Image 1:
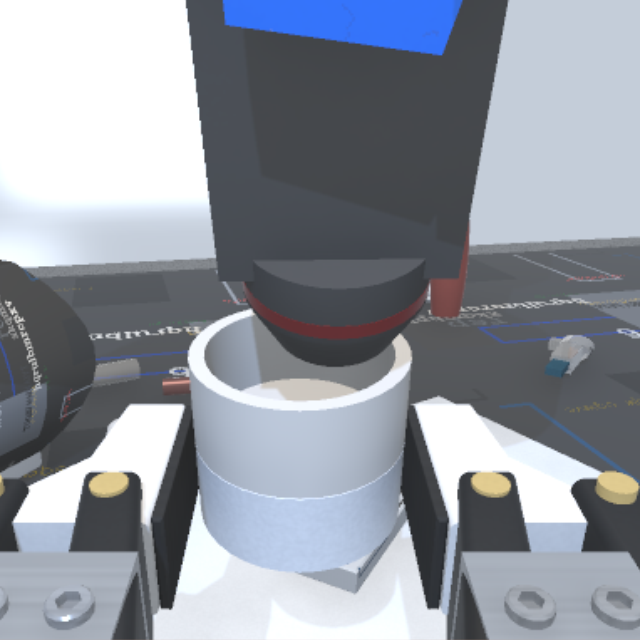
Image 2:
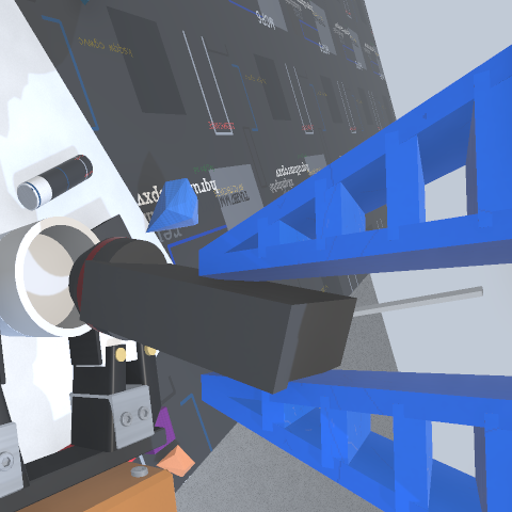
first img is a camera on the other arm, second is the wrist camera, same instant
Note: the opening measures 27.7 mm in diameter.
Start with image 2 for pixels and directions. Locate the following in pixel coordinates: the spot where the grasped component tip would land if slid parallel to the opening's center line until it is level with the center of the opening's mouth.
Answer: (82, 281)
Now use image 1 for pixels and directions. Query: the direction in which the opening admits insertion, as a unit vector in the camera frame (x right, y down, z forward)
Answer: [0.00, 0.88, 0.47]
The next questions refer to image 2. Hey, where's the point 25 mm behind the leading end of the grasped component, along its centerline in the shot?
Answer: (165, 299)
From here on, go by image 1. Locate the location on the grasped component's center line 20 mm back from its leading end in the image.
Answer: (337, 200)
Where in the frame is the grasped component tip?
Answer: (334, 324)
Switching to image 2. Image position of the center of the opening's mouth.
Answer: (68, 277)
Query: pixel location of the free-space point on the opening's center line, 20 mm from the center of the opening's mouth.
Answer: (121, 268)
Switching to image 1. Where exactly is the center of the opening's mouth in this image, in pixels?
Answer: (299, 349)
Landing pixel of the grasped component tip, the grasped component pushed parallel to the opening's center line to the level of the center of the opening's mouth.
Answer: (333, 354)
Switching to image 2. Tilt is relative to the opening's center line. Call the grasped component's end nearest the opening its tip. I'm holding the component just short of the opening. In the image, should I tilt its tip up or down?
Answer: Down
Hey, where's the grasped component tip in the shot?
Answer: (93, 280)
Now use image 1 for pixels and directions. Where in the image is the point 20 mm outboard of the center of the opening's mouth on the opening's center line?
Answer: (299, 215)
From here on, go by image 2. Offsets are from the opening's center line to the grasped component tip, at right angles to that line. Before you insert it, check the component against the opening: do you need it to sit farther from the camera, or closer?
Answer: Closer
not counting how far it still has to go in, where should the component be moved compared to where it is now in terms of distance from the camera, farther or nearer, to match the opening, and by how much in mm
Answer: nearer, 4.6 mm
